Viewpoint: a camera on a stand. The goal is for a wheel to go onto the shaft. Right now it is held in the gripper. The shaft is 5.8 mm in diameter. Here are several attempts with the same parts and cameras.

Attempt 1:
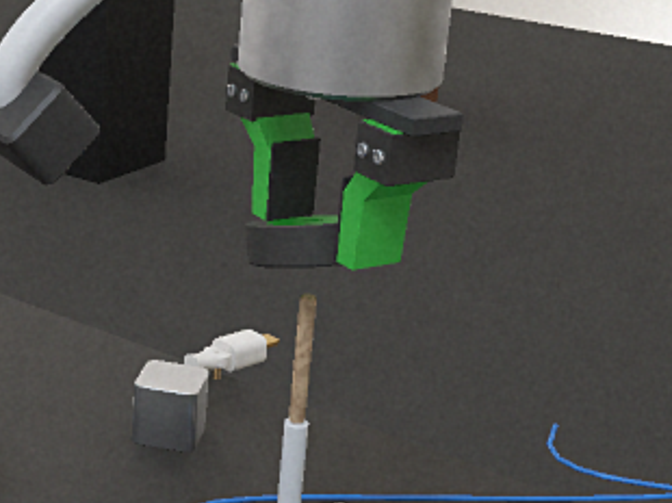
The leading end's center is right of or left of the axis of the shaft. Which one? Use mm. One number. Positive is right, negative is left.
1.4

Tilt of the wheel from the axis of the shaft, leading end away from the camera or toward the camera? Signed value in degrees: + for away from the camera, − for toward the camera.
-14

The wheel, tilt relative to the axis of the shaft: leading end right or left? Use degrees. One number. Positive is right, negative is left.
9

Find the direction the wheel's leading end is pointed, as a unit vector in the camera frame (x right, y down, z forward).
[0.07, 1.00, 0.06]

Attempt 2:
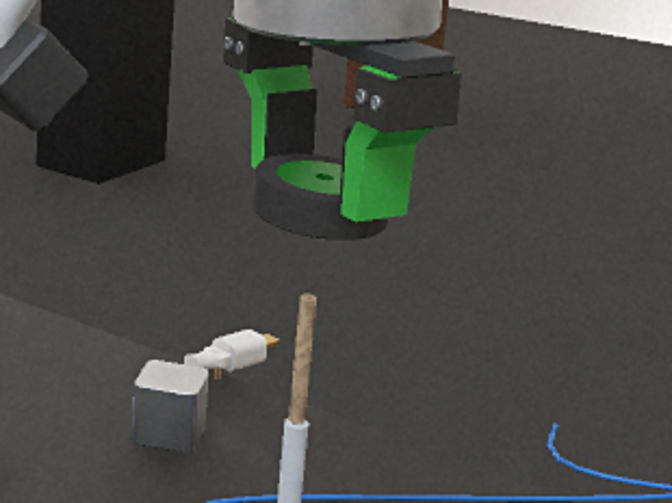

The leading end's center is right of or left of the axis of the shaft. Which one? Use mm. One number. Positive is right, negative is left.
0.9

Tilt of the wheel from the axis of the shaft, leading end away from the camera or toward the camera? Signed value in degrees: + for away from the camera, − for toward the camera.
1

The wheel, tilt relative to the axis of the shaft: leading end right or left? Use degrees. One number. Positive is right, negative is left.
-3

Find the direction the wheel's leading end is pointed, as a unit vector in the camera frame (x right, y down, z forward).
[-0.10, 0.93, 0.34]

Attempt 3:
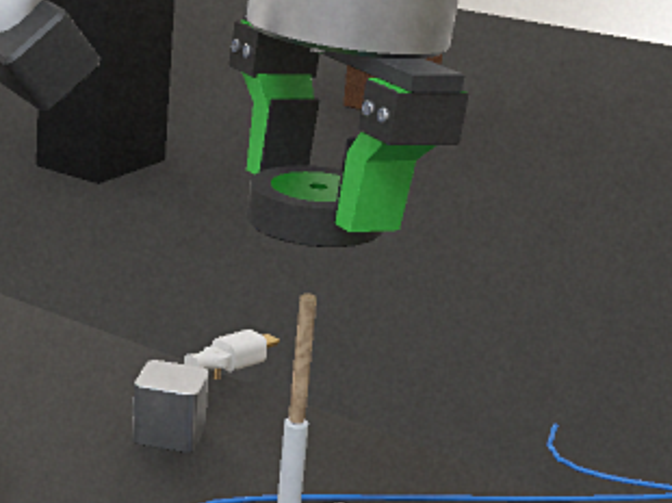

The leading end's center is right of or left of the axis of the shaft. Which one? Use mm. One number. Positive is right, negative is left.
-0.1

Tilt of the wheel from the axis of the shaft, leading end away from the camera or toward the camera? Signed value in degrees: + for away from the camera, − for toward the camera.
0

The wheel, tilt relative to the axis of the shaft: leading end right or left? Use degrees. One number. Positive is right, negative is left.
0

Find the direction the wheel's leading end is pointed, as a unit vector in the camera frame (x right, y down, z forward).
[-0.04, 0.95, 0.32]

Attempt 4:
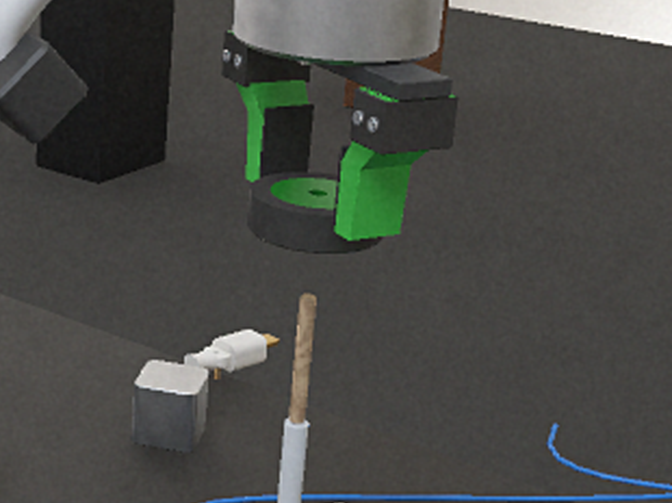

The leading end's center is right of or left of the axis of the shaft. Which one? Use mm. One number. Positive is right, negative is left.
0.0

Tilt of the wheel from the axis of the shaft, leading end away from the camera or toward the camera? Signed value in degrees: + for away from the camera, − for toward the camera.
0

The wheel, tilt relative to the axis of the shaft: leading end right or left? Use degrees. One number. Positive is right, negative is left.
0

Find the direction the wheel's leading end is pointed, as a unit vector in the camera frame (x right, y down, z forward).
[-0.04, 0.95, 0.32]

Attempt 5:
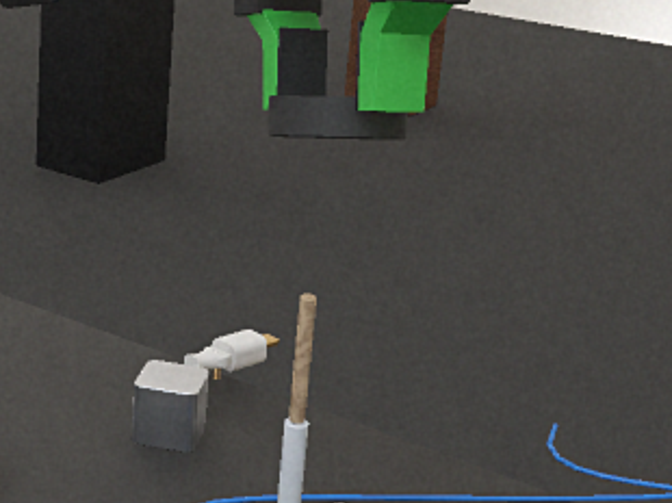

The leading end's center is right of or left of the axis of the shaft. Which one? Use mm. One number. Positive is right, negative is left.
4.5

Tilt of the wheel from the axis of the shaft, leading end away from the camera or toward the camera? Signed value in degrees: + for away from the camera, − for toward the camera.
-15

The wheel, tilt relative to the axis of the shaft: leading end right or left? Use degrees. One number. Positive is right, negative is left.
4

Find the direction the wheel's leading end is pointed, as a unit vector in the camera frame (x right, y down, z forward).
[-0.02, 1.00, 0.05]
